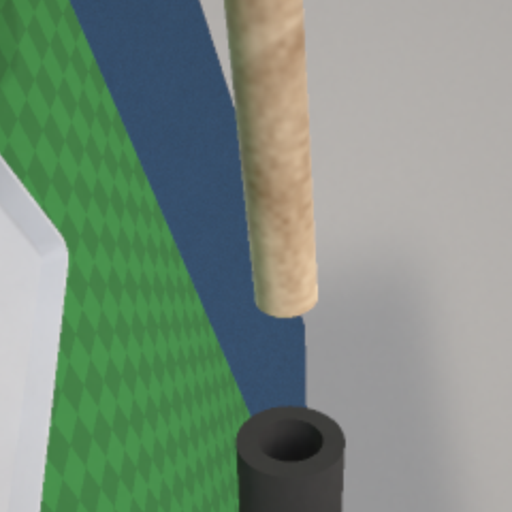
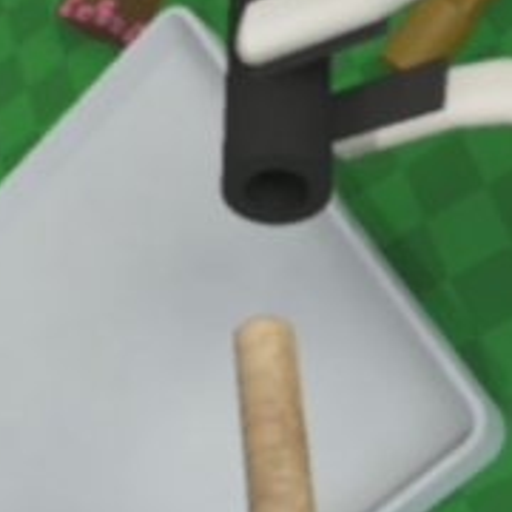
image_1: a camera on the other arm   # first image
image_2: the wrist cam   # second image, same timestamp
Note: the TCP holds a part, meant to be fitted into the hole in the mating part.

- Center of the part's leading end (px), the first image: x=286, y=302
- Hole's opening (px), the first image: x=290, y=439
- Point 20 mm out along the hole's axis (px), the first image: x=290, y=303
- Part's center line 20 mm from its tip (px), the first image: x=274, y=141
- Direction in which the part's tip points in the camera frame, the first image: [0.09, 0.80, 0.60]
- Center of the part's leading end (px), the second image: x=263, y=330
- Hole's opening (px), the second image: x=276, y=191
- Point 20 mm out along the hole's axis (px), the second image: x=274, y=330
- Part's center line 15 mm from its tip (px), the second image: x=275, y=446
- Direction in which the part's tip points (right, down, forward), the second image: [-0.07, -0.89, 0.45]
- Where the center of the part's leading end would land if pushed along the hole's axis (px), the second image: x=265, y=198
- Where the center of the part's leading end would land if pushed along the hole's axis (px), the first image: x=286, y=429

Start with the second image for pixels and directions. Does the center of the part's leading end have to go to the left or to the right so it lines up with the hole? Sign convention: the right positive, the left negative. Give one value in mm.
1

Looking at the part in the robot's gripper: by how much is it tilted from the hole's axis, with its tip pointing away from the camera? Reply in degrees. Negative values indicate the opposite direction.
0

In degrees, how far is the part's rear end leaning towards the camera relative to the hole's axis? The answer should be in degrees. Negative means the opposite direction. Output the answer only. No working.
0

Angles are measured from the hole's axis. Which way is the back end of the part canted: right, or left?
It's canted right.

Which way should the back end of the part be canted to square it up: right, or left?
It should be canted left.

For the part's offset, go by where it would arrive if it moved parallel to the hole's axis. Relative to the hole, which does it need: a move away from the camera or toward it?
toward

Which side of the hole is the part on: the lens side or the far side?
the far side

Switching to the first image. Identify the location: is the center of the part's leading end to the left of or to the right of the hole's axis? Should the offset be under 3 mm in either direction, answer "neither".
neither
